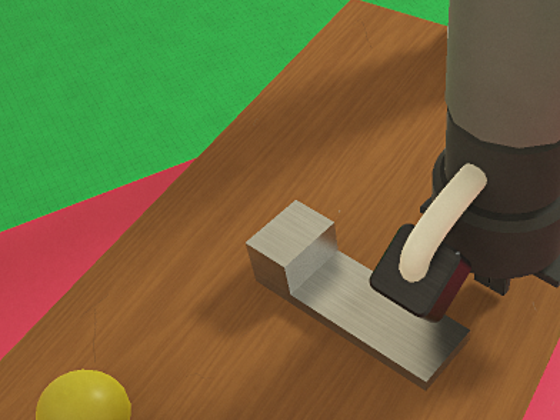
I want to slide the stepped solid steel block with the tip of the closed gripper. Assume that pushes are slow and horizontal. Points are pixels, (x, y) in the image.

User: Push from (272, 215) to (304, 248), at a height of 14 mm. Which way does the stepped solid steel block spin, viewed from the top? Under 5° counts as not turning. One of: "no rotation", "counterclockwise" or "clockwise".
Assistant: no rotation
